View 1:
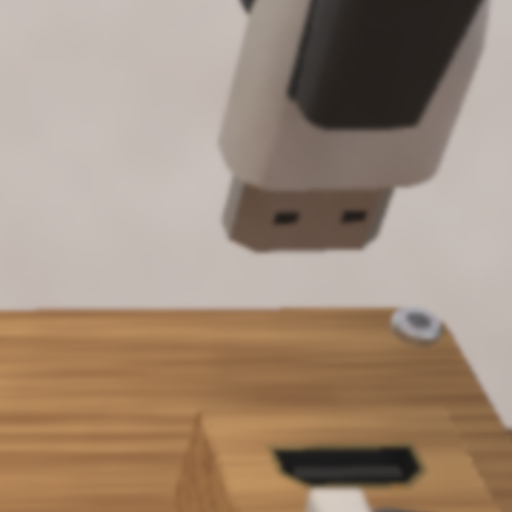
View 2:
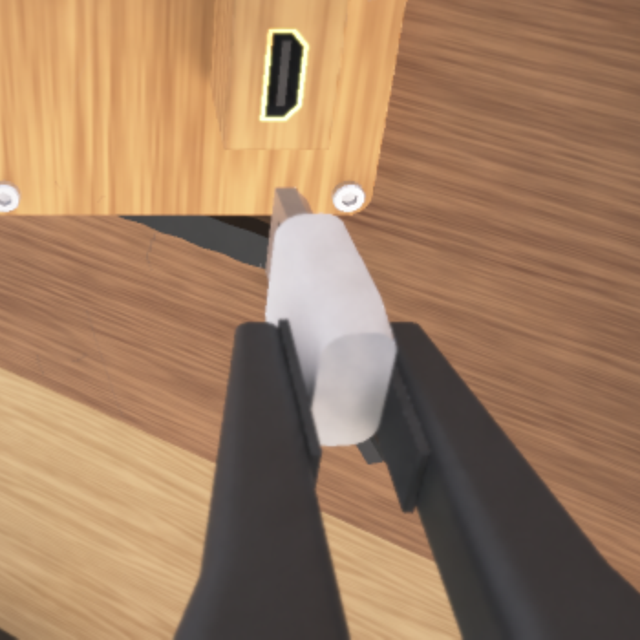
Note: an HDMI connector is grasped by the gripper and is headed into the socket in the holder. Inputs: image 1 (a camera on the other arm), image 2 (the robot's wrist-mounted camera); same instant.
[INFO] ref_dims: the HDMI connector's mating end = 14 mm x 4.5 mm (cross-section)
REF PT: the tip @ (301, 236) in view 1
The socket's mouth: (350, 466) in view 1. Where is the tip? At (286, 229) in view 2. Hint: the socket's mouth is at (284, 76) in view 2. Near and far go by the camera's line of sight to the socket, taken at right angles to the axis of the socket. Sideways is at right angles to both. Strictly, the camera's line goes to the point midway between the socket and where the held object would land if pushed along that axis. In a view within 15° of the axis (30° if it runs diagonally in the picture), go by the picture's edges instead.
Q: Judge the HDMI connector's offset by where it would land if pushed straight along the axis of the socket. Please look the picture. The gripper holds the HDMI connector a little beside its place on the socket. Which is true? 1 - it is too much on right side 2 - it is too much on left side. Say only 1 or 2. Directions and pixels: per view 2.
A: 2
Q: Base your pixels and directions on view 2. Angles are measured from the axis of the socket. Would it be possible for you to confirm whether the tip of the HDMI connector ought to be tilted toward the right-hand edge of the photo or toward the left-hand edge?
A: It ought to be tilted toward the right-hand edge.
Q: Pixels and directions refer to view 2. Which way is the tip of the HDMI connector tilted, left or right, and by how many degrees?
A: Left, 3 degrees
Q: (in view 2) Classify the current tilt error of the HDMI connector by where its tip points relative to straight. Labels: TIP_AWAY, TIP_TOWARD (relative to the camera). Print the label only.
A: TIP_TOWARD
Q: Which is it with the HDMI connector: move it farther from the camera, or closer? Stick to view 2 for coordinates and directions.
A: Move it closer to the camera, 8.7 mm.
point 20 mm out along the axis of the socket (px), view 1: (406, 316)
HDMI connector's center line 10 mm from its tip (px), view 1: (328, 150)
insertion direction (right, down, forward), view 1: [-0.08, 0.77, 0.63]
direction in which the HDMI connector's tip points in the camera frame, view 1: [-0.06, 0.73, 0.68]
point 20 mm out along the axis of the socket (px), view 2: (309, 135)
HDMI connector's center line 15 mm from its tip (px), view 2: (316, 304)
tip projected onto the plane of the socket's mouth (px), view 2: (257, 136)
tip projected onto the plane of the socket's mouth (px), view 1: (237, 444)
